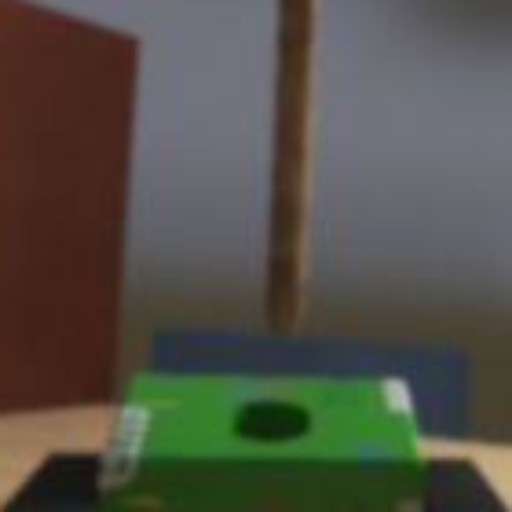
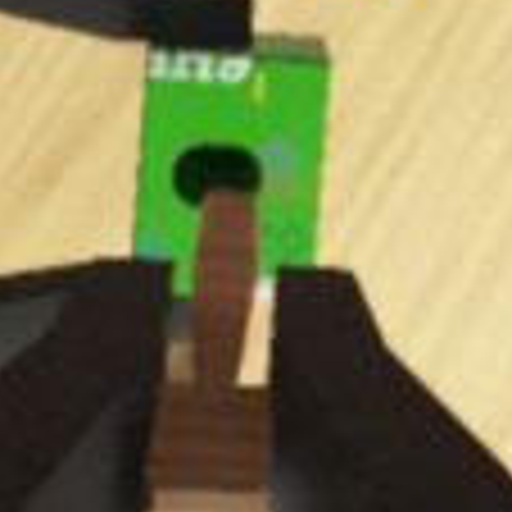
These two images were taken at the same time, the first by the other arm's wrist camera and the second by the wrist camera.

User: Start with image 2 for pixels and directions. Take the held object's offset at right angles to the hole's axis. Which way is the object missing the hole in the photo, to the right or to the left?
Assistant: It's missing it to the right.
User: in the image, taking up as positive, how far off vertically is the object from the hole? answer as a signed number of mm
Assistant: -2 mm
